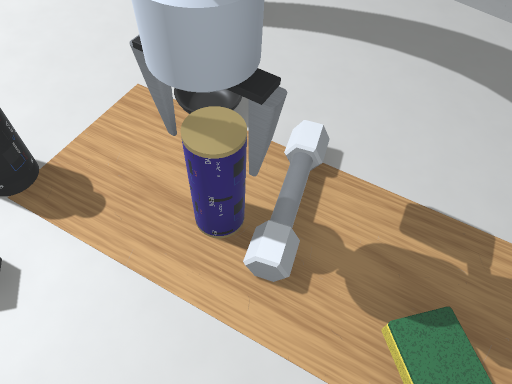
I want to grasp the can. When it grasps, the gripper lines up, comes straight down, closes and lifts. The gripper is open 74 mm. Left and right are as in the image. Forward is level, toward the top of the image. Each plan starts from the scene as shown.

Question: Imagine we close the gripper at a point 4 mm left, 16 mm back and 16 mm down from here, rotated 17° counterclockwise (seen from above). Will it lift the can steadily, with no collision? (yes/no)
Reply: no

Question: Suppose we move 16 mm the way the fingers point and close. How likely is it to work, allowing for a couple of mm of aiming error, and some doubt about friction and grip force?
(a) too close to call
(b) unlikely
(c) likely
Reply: c

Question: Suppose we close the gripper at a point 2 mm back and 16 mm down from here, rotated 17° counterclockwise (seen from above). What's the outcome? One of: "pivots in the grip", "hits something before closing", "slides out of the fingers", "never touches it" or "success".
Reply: success

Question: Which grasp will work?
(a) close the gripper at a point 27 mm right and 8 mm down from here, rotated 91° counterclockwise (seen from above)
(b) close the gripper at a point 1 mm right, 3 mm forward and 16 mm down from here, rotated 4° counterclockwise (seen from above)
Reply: (b)

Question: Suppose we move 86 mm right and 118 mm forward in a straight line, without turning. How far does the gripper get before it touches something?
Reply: All the way

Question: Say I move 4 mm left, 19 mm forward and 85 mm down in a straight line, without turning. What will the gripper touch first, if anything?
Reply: The can

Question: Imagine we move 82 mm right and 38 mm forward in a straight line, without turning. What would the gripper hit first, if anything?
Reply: The can
